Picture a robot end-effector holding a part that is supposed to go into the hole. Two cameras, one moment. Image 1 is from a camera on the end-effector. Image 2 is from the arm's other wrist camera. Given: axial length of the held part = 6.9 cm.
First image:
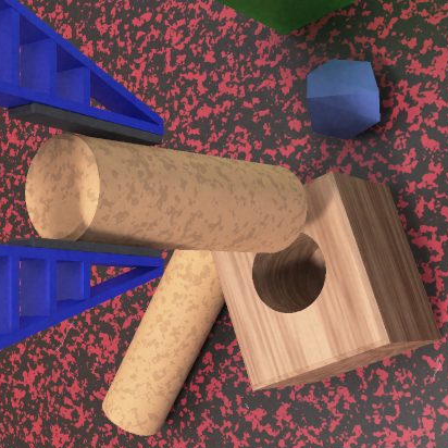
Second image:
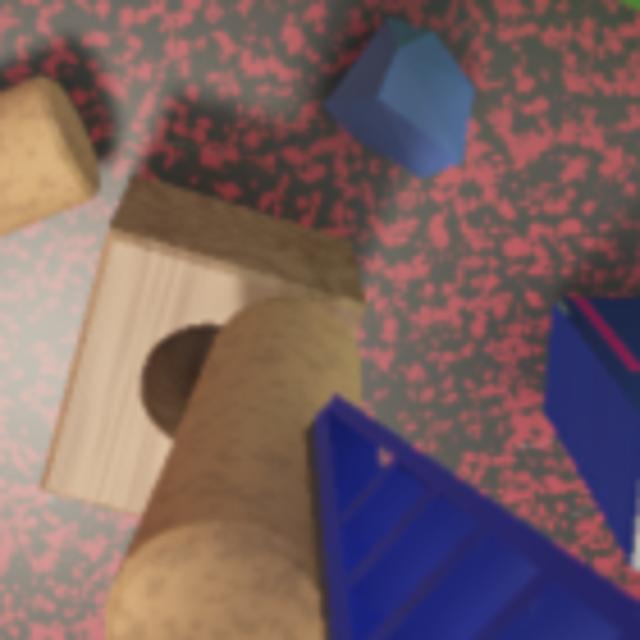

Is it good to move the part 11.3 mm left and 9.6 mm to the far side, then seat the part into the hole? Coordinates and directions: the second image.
No. Tilt the part's back end 6° right and 2° to the far side, pivoting on its tip. Then make that move, and guide it straight in.

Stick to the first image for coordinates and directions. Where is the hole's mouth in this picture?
(288, 271)

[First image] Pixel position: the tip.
(273, 209)

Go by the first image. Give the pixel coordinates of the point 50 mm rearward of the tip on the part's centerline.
(127, 196)

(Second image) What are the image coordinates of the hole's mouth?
(208, 388)

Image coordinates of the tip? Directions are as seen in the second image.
(286, 366)

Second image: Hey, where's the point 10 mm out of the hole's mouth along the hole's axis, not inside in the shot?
(205, 415)

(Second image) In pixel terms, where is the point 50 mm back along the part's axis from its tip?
(248, 534)

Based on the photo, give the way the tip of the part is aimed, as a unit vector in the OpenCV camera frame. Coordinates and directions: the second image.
[0.08, -0.37, 0.93]

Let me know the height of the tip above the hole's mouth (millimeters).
14.1 mm

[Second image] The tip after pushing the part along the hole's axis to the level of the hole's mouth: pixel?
(283, 331)

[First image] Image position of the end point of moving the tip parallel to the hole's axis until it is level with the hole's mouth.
(300, 214)

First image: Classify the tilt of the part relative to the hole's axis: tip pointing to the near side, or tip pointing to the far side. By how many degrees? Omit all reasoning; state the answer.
Near side, 6°

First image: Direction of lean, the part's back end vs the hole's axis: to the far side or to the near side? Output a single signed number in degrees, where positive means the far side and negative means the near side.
6
